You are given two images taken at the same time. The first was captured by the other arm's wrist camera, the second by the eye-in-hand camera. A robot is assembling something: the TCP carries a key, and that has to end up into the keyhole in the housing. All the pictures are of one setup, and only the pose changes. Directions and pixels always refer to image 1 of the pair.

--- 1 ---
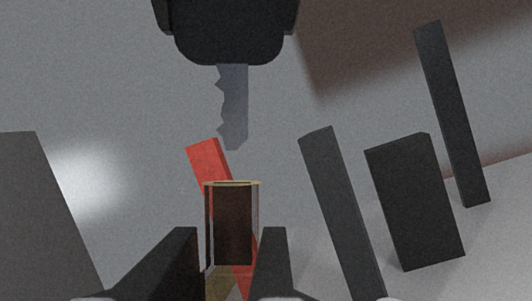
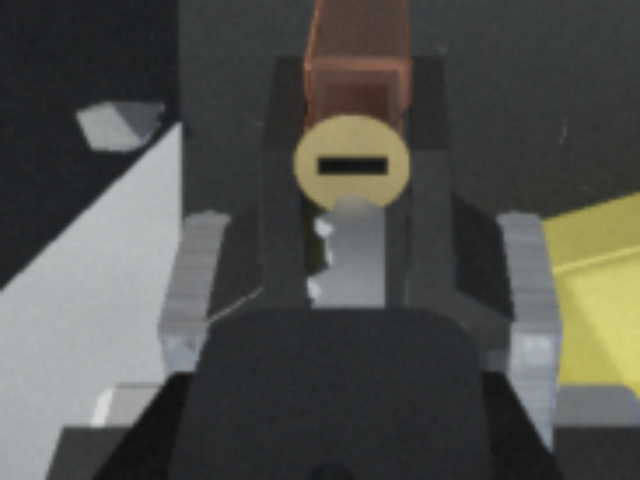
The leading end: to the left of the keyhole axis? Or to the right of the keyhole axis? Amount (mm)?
0.0 mm
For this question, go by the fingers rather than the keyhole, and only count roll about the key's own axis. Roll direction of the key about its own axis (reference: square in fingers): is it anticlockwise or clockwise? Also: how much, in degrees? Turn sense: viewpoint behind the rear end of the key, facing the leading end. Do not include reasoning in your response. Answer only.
0.0°
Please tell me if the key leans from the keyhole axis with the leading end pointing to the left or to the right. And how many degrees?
0.0°
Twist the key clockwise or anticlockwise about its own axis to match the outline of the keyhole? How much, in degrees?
0.0°
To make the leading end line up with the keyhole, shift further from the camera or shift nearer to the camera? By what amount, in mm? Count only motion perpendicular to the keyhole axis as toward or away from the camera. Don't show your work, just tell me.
0.0 mm
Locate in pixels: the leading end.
[231, 150]

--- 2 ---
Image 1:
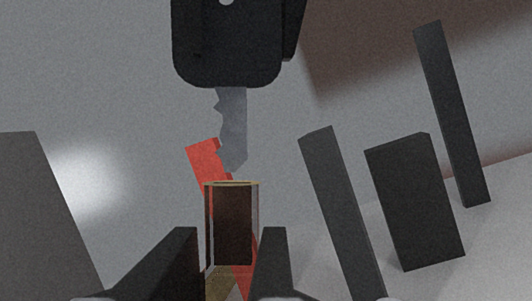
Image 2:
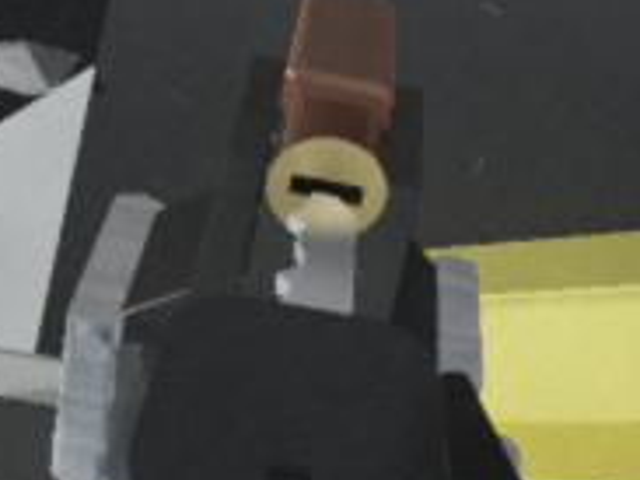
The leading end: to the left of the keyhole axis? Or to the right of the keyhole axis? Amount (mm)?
Left, 0.4 mm
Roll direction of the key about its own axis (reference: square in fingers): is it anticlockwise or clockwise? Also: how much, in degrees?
Clockwise, 13.2°
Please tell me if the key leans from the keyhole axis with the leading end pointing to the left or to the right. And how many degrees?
Right, 0.1°
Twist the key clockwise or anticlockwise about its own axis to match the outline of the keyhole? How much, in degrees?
0.0°
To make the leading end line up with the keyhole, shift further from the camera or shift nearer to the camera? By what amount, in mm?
Nearer, 0.1 mm
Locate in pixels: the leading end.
[230, 172]

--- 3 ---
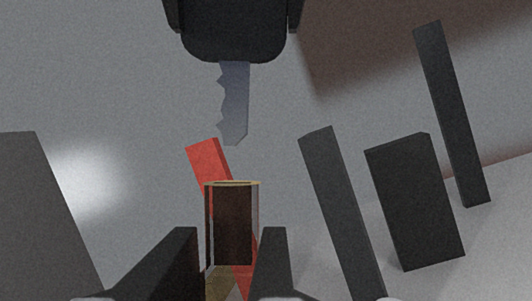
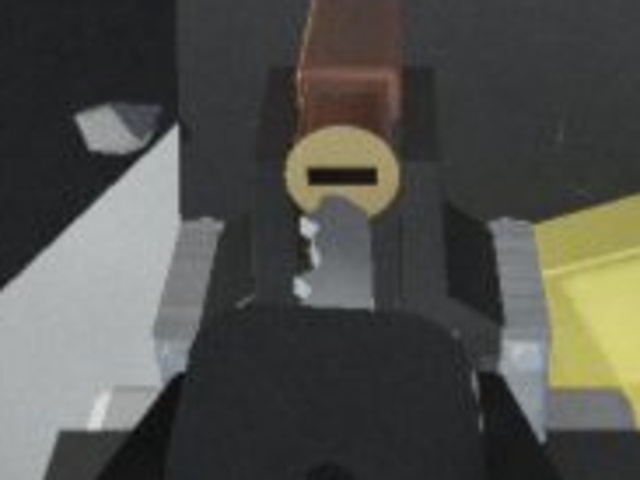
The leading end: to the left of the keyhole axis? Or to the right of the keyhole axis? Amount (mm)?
Left, 0.3 mm
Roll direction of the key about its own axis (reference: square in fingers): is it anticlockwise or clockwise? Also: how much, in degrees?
Clockwise, 6.7°
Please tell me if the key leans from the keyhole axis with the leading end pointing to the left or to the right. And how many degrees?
Left, 2.8°
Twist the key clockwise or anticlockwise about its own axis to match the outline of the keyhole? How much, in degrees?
Anticlockwise, 6.7°
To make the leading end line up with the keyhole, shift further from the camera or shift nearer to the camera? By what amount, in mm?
Nearer, 2.1 mm
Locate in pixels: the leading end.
[229, 145]

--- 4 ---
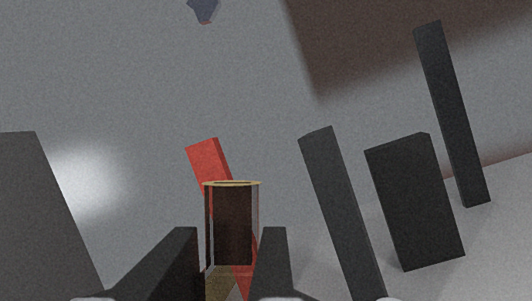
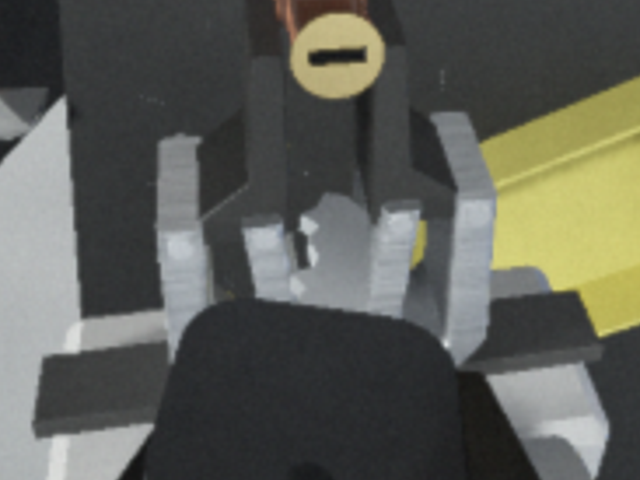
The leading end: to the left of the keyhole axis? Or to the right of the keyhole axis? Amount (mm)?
Left, 5.2 mm
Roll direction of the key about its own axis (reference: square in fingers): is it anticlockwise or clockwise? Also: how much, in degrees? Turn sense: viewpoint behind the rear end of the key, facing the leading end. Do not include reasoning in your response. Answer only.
Clockwise, 9.7°
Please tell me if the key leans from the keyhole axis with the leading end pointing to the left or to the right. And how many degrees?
Right, 10.0°
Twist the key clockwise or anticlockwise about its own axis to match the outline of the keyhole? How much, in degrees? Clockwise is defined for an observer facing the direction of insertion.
Anticlockwise, 9.7°
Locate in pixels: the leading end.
[205, 22]
